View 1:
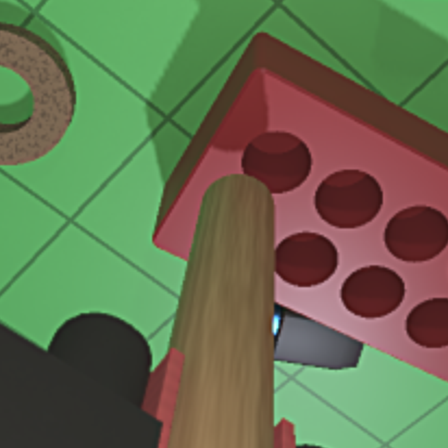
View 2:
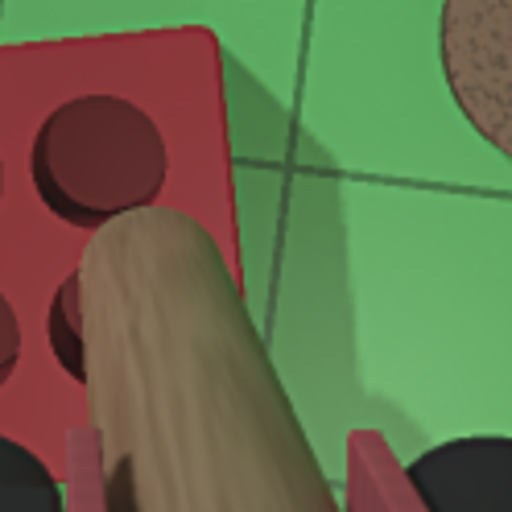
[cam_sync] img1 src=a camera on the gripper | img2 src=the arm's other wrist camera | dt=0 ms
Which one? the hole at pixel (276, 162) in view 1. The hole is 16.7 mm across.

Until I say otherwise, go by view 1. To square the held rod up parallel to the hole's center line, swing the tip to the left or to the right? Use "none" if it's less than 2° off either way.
none
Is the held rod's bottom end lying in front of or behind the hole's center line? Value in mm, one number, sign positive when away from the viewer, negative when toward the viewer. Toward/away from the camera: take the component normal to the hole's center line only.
4
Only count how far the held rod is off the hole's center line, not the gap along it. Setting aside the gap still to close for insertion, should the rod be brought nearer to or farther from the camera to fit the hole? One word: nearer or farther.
nearer
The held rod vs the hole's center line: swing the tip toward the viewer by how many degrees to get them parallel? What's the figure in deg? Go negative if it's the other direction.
7
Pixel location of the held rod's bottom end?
(237, 208)
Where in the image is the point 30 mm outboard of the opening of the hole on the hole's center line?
(278, 231)
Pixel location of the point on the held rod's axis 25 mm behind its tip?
(231, 260)
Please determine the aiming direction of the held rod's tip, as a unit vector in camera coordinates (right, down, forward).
[0.00, -0.31, 0.95]
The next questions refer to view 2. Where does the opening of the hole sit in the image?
(115, 325)
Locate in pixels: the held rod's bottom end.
(151, 277)
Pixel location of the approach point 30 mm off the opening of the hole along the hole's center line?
(102, 382)
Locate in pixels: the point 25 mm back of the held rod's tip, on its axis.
(169, 344)
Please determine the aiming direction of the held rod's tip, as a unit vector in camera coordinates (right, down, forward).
[0.00, -0.13, 0.99]
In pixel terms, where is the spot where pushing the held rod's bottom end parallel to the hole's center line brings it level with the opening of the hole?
(154, 258)
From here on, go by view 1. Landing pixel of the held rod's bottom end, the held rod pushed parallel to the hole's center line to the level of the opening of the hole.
(239, 177)
